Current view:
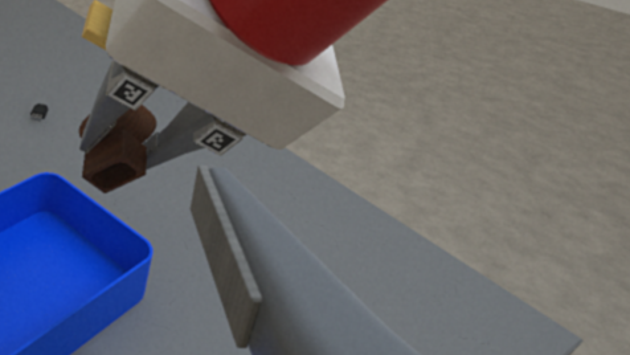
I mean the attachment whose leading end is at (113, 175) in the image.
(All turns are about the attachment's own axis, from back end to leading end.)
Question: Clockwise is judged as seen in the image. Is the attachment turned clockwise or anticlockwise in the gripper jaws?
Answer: clockwise
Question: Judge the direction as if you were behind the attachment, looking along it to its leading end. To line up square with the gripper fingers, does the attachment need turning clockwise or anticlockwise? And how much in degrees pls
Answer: 16.4° clockwise
